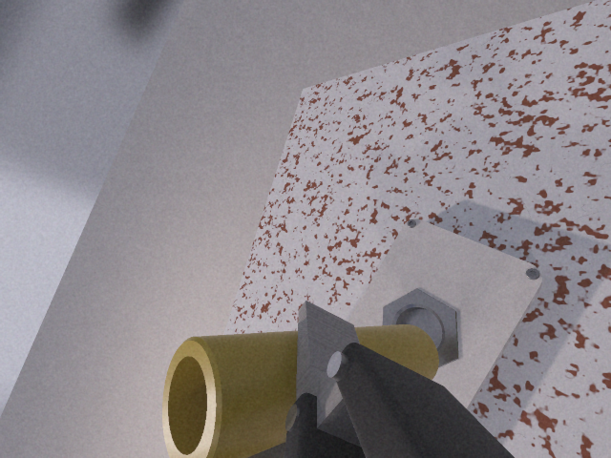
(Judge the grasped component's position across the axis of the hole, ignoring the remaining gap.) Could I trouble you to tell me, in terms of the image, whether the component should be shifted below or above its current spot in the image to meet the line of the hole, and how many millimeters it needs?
Above, 13.3 mm
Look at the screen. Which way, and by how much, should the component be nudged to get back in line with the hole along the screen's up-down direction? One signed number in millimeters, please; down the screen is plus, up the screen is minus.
-13.3 mm
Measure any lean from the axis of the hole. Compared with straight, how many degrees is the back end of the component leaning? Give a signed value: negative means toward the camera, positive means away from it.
+7.1°
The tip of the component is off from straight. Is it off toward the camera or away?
toward
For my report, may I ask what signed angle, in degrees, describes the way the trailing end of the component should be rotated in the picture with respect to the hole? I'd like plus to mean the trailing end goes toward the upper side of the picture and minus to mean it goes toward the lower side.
+6.2°
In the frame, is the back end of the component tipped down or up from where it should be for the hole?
down
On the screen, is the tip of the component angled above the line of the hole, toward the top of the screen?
Yes
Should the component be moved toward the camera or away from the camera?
away from the camera
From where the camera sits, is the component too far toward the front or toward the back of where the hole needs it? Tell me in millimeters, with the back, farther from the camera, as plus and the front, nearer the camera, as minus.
-12.0 mm
